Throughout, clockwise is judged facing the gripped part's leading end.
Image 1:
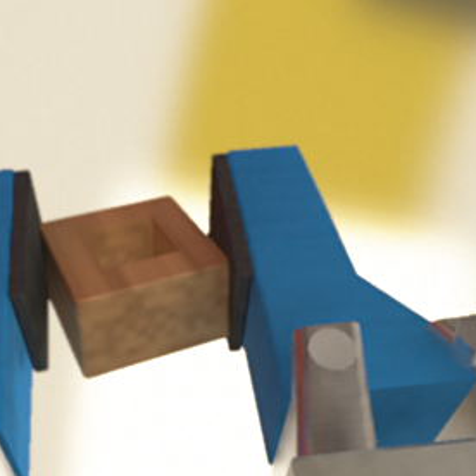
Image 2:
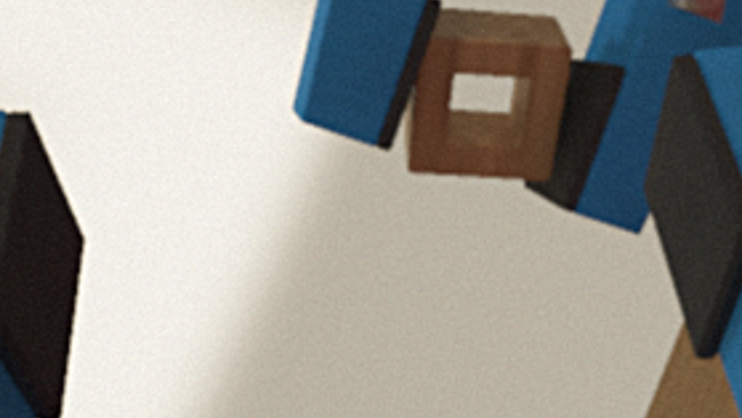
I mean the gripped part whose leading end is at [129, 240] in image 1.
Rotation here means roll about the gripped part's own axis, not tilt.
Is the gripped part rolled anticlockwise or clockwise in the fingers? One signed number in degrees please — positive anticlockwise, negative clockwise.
+17

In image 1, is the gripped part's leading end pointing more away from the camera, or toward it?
Toward
